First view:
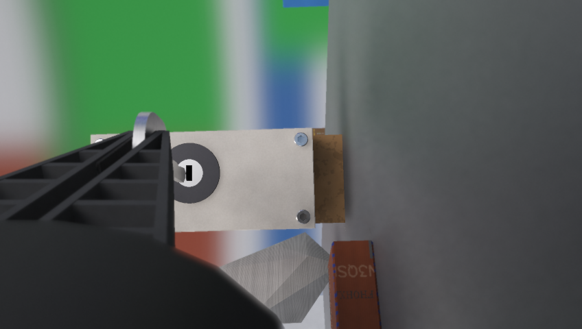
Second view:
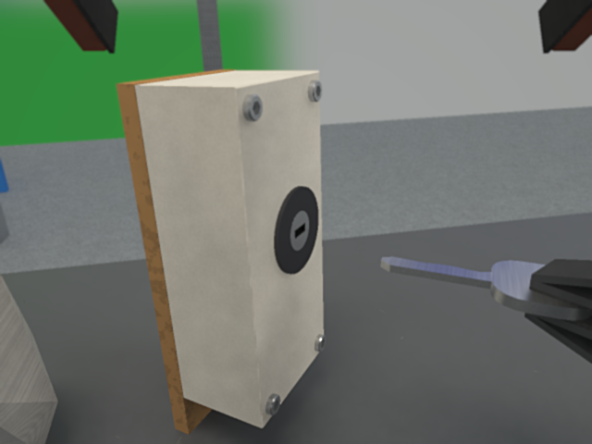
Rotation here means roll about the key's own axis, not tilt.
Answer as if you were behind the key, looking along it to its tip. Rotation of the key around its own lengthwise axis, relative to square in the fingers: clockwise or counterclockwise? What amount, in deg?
0°

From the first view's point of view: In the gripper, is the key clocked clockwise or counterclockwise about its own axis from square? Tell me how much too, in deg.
0°
